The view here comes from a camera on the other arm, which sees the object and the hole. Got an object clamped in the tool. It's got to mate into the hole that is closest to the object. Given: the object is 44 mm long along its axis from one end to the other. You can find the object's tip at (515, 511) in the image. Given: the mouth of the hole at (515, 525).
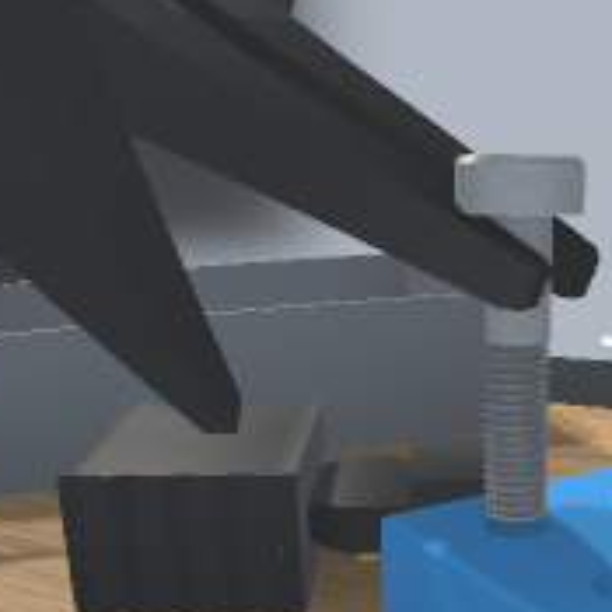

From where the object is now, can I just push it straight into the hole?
Yes. It's lined up and straight, so guide it straight in.

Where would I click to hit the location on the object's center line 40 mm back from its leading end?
(519, 188)

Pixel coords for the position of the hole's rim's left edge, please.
(482, 525)

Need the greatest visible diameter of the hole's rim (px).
66 px

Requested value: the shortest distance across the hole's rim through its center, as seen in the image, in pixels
24 px

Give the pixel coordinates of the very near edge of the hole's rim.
(515, 538)

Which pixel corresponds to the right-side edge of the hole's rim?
(548, 526)

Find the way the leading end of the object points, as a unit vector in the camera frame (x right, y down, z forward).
[-0.01, 0.95, 0.31]

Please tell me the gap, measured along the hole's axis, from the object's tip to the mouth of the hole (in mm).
1.9 mm

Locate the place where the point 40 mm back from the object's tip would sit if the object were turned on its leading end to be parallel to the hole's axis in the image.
(521, 188)
